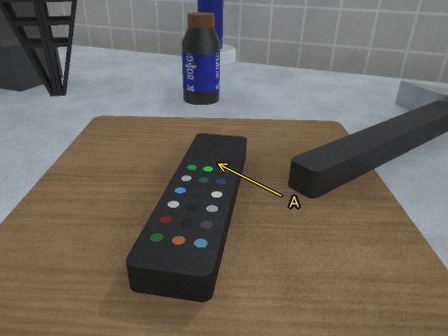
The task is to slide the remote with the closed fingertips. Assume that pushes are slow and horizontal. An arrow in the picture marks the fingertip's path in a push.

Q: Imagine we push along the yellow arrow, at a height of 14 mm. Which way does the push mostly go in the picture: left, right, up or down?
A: left

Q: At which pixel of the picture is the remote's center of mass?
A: [202, 194]

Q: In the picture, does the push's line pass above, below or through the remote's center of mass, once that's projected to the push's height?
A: Above it

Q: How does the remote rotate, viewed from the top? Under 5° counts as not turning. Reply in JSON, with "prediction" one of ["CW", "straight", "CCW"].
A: {"prediction": "CCW"}
